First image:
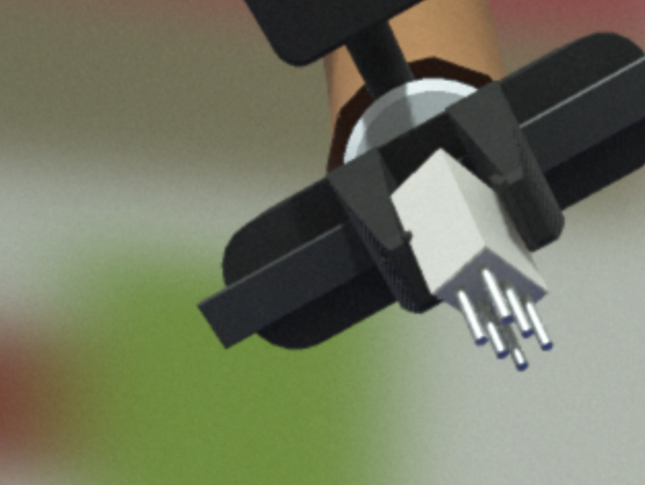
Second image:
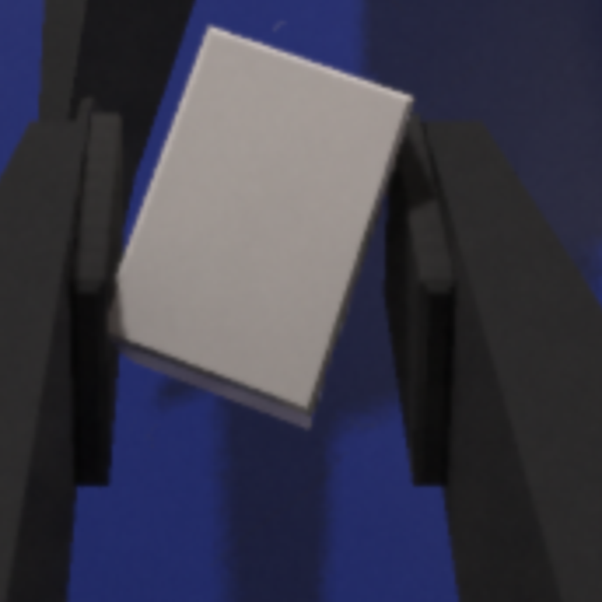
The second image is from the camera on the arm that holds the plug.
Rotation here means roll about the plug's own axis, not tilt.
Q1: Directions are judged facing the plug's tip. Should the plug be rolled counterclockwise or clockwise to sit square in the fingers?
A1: clockwise
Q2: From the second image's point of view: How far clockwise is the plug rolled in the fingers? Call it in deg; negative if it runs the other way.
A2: 20
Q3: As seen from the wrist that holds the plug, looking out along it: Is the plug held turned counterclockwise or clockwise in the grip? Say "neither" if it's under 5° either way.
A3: clockwise
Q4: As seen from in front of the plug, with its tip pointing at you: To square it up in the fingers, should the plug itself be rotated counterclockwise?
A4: no
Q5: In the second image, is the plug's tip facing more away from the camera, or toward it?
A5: away
